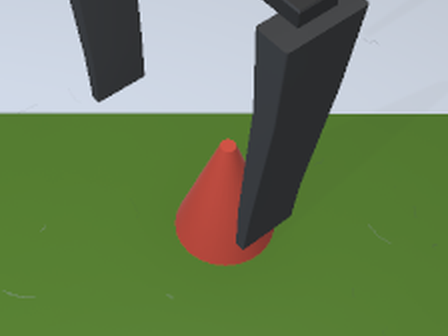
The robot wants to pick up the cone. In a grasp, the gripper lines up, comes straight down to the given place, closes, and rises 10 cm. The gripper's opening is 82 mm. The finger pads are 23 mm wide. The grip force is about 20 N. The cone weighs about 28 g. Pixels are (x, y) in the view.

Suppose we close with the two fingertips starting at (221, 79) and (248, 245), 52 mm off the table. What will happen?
It's held firmly, and lifts cleanly.
